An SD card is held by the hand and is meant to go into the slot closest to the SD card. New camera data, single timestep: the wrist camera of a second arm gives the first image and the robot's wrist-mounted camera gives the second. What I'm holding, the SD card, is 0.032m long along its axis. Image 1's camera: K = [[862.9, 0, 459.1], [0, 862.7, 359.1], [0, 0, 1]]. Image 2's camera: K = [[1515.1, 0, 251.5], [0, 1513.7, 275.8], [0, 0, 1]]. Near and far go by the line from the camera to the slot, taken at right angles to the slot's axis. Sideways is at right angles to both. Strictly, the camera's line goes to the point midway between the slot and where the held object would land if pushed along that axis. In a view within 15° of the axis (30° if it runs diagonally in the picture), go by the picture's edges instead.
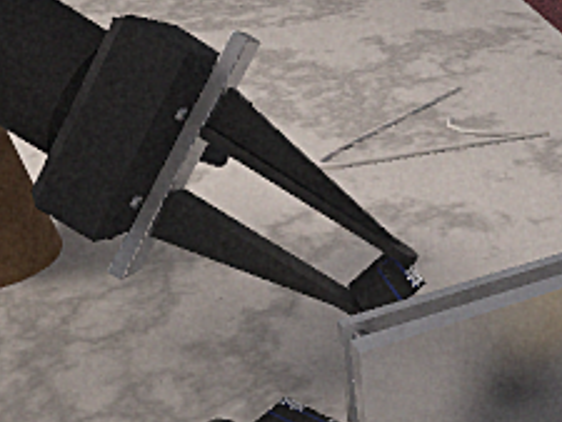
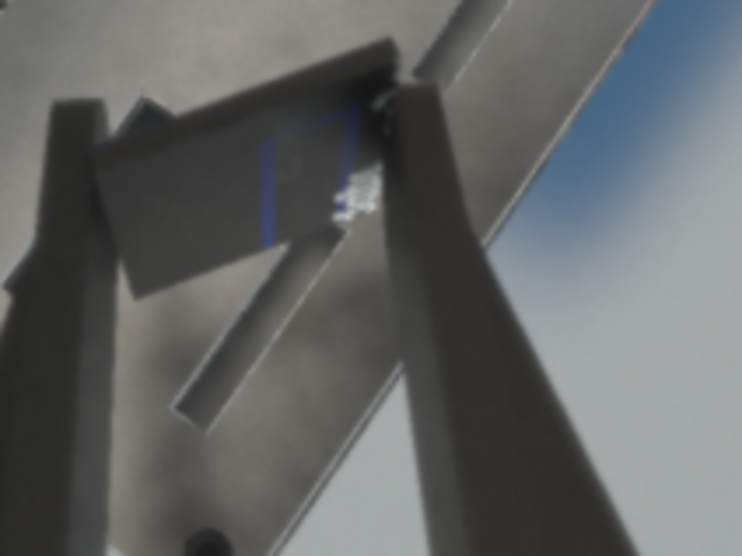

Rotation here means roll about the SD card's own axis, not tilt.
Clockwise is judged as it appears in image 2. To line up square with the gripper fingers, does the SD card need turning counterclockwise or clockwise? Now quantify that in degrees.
Clockwise, 19 deg

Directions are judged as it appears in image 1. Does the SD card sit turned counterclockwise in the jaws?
No

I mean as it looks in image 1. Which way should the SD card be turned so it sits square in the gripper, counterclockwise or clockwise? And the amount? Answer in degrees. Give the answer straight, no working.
Counterclockwise, 19 deg
